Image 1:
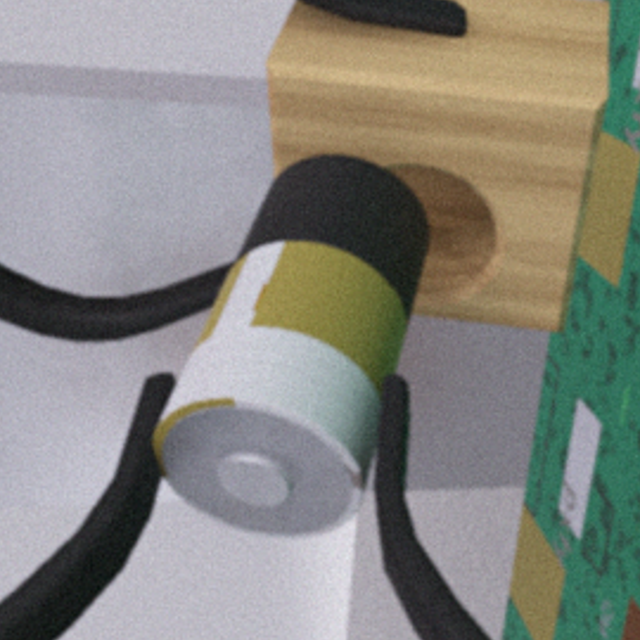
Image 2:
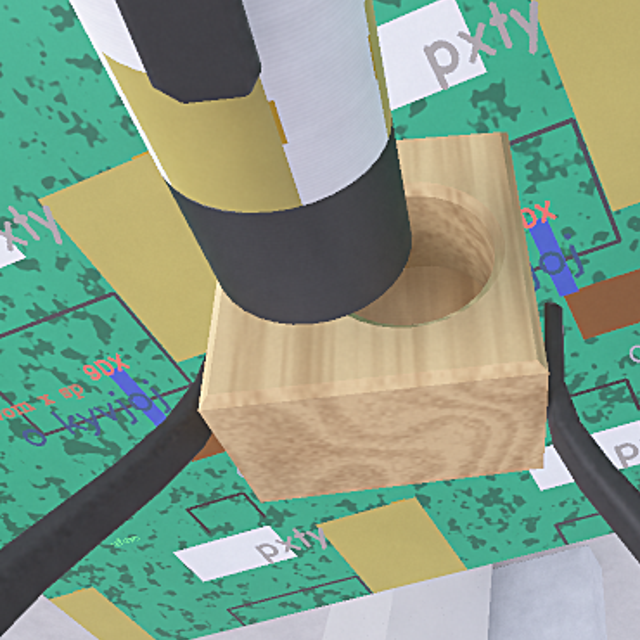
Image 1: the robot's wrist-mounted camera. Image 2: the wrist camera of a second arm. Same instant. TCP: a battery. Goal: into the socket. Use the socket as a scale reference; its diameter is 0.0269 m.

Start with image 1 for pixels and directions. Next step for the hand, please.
Shift the battery 11.4 mm right and 9.4 mm away from the camera. Then slide it straight in.
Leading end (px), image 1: (347, 225)
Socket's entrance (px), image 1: (416, 239)
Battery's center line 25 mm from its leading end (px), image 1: (307, 334)
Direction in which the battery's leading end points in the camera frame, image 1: [0.16, -0.70, 0.70]
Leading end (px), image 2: (315, 246)
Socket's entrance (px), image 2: (408, 249)
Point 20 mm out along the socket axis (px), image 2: (391, 152)
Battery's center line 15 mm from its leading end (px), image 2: (288, 165)
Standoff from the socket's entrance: 12.9 mm
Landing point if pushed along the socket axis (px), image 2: (333, 303)
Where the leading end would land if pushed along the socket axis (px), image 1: (361, 177)
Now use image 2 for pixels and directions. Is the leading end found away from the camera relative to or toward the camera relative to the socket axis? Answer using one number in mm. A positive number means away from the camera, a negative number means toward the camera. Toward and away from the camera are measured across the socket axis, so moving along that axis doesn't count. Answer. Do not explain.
-7.3
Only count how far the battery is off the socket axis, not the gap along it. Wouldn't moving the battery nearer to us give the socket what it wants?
No
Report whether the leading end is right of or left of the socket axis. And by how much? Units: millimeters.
Left, 12.8 mm
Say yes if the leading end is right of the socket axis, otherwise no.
No
